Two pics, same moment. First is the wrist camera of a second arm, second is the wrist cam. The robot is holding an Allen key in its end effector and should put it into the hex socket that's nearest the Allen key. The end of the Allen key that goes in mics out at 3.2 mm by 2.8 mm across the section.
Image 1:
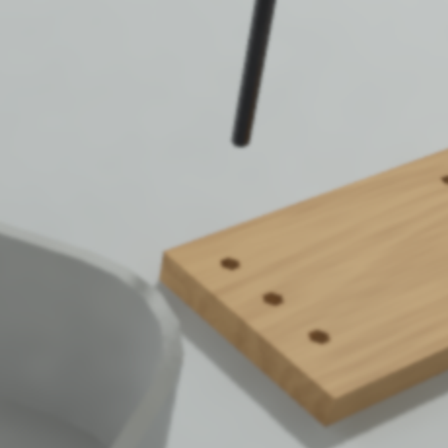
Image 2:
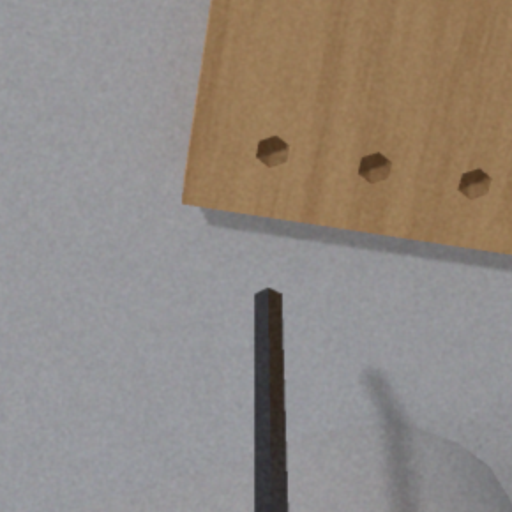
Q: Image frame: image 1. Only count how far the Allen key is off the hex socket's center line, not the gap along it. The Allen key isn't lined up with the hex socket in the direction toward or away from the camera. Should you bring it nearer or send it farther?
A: Farther

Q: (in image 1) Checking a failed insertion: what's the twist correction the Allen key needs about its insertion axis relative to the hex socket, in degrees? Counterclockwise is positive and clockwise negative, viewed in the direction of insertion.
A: -11°

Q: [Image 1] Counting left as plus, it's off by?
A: 3 mm

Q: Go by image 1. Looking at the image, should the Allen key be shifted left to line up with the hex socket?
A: No

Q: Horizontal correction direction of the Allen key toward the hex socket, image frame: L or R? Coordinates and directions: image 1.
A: R

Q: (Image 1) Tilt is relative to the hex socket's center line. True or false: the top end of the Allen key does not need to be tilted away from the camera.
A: False

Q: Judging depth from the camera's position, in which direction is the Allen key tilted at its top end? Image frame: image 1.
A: Toward the camera's position
